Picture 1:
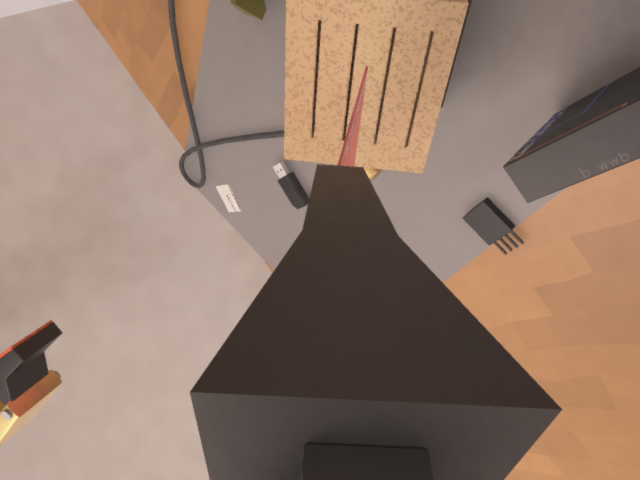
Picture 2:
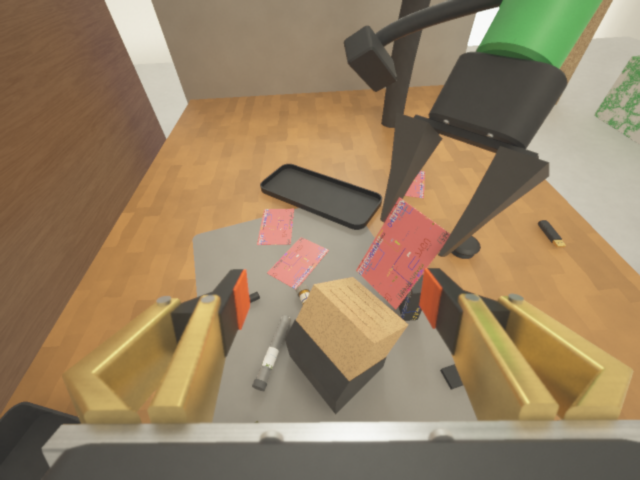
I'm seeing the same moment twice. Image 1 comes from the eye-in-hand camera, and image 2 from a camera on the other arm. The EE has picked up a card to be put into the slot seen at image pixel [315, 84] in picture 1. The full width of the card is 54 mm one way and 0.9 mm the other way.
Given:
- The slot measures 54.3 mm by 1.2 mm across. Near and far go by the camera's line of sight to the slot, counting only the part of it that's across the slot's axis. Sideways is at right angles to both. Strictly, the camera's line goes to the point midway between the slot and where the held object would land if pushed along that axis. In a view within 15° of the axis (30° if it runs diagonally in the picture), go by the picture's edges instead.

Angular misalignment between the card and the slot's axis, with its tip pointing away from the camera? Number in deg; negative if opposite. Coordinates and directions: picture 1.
-5
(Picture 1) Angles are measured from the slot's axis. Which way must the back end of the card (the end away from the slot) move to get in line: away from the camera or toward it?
Toward it
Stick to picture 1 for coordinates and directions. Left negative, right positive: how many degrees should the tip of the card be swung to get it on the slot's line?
-7°
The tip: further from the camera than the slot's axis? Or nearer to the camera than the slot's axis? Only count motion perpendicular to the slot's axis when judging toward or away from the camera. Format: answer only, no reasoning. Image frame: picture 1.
Further
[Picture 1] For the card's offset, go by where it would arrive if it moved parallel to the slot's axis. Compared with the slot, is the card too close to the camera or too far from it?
Too far
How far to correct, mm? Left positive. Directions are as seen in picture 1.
20.0 mm
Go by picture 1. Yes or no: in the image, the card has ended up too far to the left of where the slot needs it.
No
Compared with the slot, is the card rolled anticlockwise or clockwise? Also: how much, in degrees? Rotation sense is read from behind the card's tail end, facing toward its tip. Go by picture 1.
0 degrees
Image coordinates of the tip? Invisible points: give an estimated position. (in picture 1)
(358, 127)
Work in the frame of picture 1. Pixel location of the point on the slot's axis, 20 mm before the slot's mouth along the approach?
(311, 108)
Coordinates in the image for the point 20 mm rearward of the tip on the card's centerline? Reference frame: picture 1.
(350, 158)
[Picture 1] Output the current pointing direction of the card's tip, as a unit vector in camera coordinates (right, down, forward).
[0.21, -0.74, 0.64]
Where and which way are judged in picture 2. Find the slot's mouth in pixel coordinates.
(349, 308)
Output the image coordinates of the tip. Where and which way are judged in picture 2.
(375, 288)
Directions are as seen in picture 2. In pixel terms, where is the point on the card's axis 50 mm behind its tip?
(401, 248)
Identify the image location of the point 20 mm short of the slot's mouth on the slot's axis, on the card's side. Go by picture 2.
(358, 291)
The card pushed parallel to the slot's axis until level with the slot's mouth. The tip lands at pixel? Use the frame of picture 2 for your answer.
(363, 307)
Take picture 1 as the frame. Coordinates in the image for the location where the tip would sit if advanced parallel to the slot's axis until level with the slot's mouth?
(360, 98)
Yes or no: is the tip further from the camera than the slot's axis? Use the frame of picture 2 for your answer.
Yes
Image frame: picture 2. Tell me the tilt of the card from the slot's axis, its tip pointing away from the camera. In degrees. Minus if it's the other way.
8
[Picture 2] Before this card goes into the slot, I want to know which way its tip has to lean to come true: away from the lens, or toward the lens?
Toward the lens
